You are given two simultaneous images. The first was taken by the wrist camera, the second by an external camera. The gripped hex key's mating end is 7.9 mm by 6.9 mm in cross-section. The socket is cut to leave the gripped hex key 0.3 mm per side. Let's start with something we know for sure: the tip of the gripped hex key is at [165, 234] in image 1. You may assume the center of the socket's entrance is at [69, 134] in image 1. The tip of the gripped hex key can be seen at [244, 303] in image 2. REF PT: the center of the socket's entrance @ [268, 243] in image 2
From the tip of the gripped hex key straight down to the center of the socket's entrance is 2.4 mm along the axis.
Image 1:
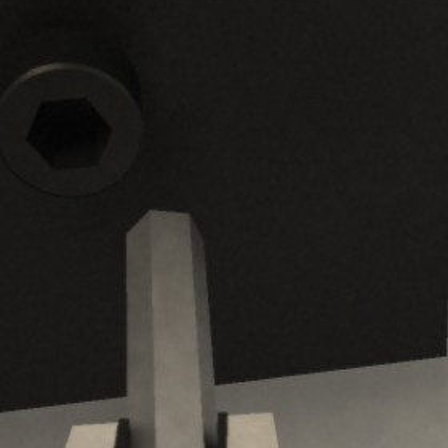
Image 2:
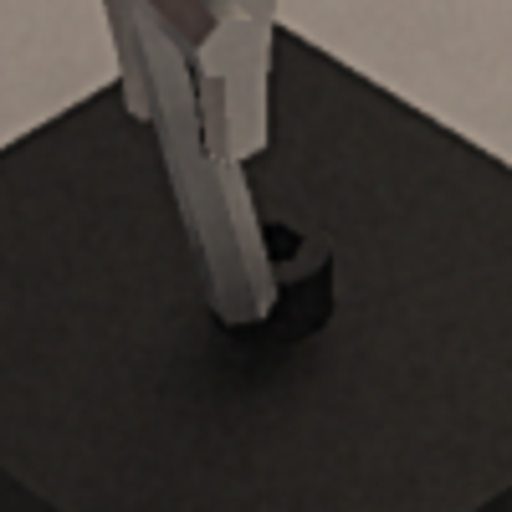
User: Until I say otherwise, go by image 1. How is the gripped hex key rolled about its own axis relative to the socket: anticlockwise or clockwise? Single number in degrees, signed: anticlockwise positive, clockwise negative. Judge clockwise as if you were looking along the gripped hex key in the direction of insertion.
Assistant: -13

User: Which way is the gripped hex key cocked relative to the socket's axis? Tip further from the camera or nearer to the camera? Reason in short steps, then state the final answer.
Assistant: Tip at [165, 234]
20 mm back along its center line: [171, 377]
If it were straight, that would be at [177, 348]
The difference has a component of 31.2 px further from the camera
At about 8.86 px/mm, that's 31.2 / 8.86 = 3.5 mm
Its rear end leans asin(3.5 / 20) = 10° that way, so its tip points nearer to the camera
Final answer: Nearer

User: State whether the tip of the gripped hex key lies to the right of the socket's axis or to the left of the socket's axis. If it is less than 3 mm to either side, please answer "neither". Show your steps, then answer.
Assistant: Tip at [165, 234], socket at [69, 134]
Gap along the axis ≈ 2.4 mm
Pushed straight in, it lands at [164, 223]
Its miss has a component of 90.2 px to the right
Scale that way ≈ 9.97 px/mm
Offset = 90.2 / 9.97 = 9.0 mm
Final answer: Right

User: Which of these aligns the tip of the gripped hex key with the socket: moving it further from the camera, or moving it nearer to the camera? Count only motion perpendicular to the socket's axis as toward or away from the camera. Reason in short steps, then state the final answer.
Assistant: Image 1: tip at [165, 234], socket at [69, 134]
Image 2: tip at [244, 303], socket at [268, 243]
Let g be the gap along the axis, d the offset away from image 1's camera, and s the offset to the right in image 1
s ≈ 9.0 mm
In image 1 it looks 9.6 mm out along the axis: 0.43 g + 0.9 d - 0.08 s = 9.6
In image 2 it looks -6.7 mm out along the axis: 0.77 g - 0.37 d - 0.52 s = -6.7
Solving: g = 2.3 mm, d = 10.3 mm
Final answer: Nearer

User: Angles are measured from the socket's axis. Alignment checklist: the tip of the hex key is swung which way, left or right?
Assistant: right

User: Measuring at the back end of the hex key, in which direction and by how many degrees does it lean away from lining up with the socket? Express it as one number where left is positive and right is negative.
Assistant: +2°
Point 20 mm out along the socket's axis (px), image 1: [66, 238]
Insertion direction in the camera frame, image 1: [-0.16, -0.58, 0.80]
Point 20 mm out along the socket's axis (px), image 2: [260, 109]
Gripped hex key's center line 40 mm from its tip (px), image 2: [169, 50]
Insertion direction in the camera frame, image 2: [0.07, 0.79, 0.61]
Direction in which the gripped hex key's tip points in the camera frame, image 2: [0.23, 0.72, 0.65]
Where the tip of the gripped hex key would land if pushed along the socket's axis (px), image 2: [245, 319]

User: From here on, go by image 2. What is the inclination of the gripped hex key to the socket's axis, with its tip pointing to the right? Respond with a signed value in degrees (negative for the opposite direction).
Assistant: 9

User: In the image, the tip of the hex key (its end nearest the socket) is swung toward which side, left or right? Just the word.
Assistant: right
